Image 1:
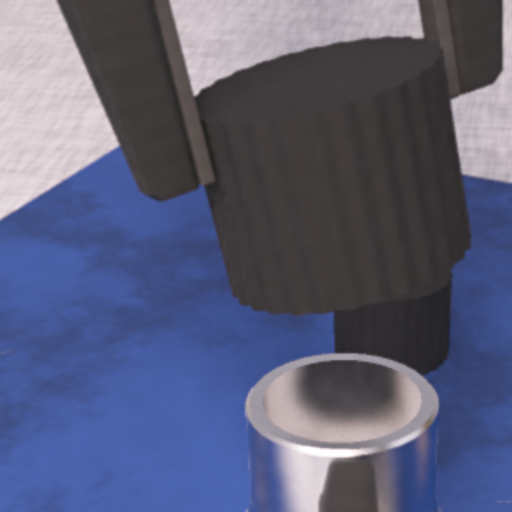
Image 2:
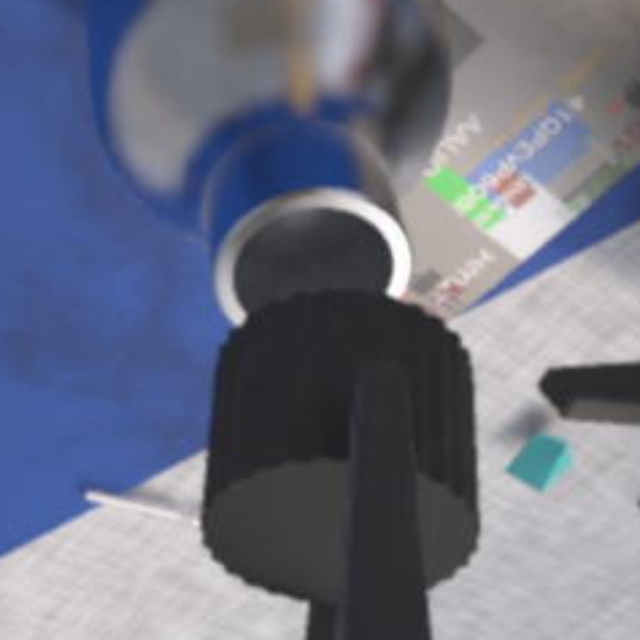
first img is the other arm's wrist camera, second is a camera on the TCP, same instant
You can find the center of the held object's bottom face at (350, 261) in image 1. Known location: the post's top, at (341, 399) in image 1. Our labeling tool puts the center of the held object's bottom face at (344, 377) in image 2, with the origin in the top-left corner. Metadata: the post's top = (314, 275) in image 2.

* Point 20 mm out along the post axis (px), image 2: (337, 381)
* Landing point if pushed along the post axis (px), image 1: (350, 399)
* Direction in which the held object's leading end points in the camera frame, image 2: [0.03, -0.85, 0.52]
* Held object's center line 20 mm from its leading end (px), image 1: (317, 104)
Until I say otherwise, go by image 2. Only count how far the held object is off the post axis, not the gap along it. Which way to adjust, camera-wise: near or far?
Far.
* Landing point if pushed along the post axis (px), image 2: (319, 269)
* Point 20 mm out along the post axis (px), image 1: (340, 264)
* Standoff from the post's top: 20 mm
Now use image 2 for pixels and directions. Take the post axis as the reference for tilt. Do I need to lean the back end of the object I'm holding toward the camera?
Yes.
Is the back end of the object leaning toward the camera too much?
No
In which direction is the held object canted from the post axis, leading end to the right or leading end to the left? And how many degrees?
Right, 11°
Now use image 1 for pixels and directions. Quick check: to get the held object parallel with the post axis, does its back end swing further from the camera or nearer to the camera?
Nearer
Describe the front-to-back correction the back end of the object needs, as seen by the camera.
Leaning toward the camera
